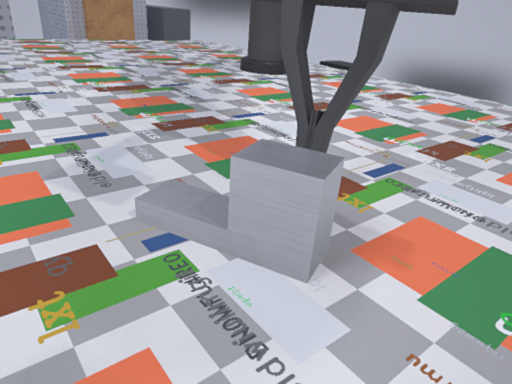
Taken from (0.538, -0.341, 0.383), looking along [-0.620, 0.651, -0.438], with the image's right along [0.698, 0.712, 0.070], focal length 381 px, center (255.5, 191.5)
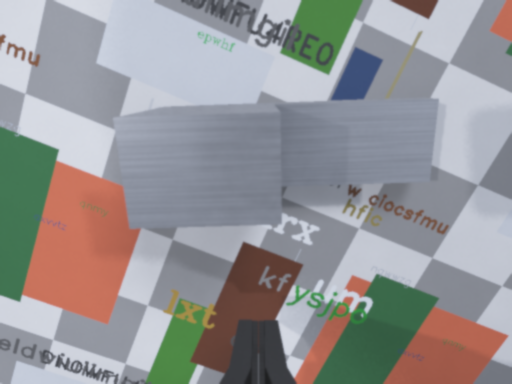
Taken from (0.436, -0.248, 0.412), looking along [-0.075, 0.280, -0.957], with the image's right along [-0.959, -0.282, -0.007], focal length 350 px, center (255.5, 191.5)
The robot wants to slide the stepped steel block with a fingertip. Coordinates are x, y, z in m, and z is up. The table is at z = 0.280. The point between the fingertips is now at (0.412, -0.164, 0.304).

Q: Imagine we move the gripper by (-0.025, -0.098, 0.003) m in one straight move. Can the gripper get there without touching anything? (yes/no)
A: yes

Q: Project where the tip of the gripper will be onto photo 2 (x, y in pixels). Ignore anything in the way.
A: (439, 87)

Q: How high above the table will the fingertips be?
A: 0.027 m
